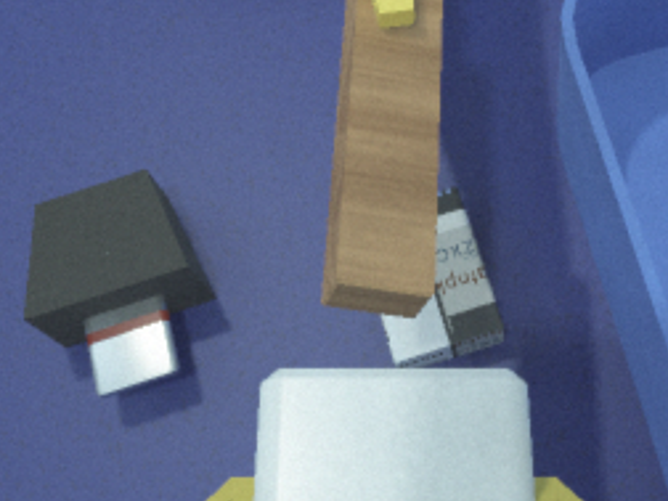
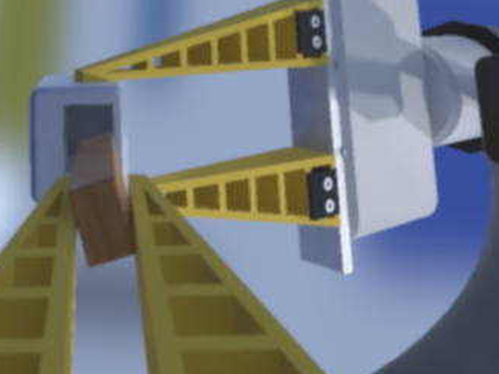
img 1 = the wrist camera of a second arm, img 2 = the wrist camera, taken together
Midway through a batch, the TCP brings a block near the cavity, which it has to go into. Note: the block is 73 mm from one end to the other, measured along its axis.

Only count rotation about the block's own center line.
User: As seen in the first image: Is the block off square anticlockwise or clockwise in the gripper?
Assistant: Clockwise

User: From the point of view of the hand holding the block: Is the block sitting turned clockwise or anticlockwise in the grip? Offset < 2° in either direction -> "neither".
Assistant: Anticlockwise

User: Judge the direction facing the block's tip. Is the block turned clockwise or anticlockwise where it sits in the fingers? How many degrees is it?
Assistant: Clockwise, 15°

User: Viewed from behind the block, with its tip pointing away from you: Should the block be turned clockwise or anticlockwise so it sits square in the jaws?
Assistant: Clockwise
